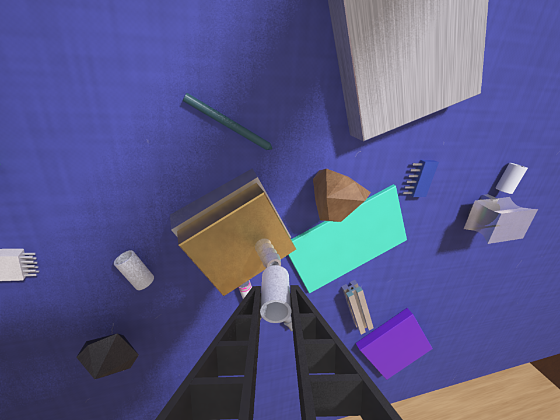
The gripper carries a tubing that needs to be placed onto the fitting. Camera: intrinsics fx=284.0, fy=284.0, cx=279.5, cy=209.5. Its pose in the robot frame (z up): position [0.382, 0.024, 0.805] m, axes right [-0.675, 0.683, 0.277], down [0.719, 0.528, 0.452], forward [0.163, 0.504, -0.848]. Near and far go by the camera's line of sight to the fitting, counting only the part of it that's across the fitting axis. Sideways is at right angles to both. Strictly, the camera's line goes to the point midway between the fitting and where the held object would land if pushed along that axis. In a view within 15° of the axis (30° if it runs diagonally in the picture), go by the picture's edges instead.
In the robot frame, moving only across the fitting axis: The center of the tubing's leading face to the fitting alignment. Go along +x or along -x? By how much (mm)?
-x, 0.5 mm
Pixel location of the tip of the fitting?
(274, 265)
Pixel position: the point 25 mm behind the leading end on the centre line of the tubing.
(275, 310)
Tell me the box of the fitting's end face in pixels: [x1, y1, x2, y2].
[267, 259, 281, 271]
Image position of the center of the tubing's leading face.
(275, 275)
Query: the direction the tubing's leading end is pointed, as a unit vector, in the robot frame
[-0.15, 0.21, -0.97]
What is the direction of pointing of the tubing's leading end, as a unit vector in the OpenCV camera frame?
[-0.02, -0.43, 0.90]
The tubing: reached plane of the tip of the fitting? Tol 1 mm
No
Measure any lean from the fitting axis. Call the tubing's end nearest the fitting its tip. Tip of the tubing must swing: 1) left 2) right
1
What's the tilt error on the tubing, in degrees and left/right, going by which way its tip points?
17° right
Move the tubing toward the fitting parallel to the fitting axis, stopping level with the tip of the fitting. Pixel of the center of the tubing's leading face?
(268, 262)
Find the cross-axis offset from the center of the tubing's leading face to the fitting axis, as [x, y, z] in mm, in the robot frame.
[-0.5, 4.6, -0.2]
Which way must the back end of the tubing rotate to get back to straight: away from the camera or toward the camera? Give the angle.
Away from the camera, 8°
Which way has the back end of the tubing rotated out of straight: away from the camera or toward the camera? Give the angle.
Toward the camera, 8°
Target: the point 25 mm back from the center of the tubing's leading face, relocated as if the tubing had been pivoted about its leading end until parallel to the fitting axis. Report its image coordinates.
(293, 308)
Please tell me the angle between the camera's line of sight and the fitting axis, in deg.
41 degrees
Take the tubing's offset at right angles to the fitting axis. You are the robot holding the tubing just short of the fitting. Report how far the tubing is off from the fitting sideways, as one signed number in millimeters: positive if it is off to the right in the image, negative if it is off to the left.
-2.3 mm
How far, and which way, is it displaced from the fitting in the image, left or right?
2.3 mm left
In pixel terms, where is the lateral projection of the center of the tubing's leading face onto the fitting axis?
(281, 278)
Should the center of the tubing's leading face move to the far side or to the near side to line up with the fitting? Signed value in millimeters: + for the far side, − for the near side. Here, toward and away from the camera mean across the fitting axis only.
4.0
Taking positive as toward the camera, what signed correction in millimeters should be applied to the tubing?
-4.0 mm
